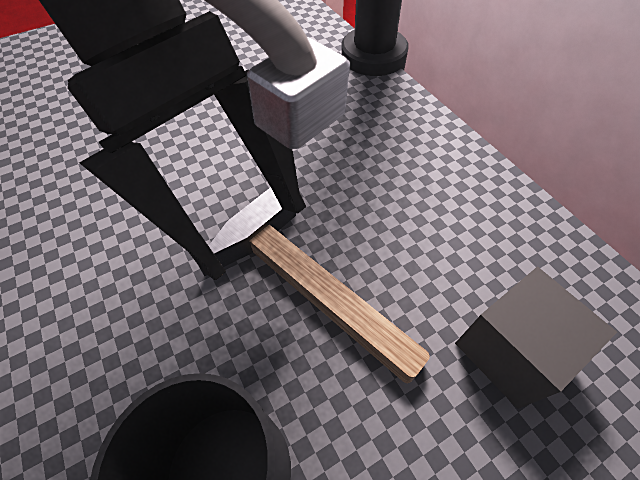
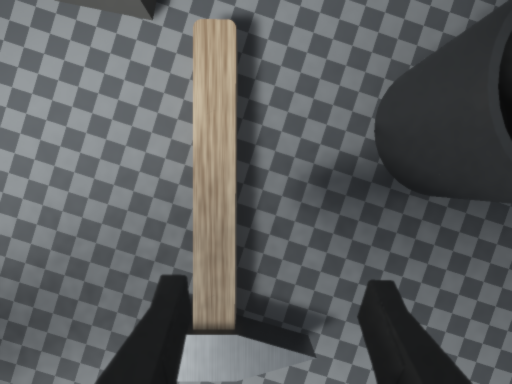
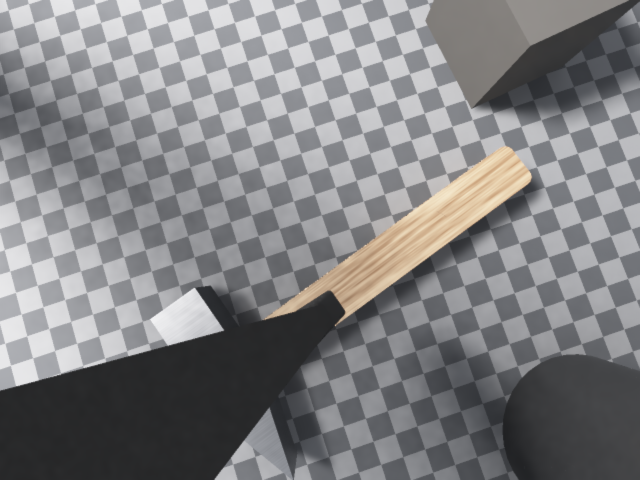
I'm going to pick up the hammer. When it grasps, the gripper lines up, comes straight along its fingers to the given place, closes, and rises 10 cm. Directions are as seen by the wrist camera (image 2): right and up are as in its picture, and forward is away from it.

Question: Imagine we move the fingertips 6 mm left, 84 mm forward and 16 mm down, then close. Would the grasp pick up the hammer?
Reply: No

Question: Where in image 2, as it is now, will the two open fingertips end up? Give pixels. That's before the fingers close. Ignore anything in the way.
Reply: (207, 276) and (306, 279)

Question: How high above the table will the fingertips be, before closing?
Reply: 9 mm

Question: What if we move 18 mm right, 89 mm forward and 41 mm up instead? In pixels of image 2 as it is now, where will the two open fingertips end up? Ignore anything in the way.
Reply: (247, 184) and (344, 186)

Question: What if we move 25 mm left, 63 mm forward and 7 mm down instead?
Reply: (167, 271) and (278, 274)

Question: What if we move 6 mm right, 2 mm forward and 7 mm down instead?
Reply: (207, 311) and (376, 315)

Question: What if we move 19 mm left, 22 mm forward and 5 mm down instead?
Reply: (155, 289) and (300, 293)
